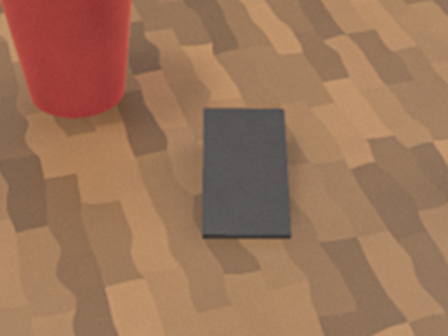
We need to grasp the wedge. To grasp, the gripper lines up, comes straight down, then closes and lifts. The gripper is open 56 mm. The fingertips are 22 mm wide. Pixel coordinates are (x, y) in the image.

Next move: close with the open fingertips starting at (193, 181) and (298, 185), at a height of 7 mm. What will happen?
It's held firmly, and lifts cleanly.
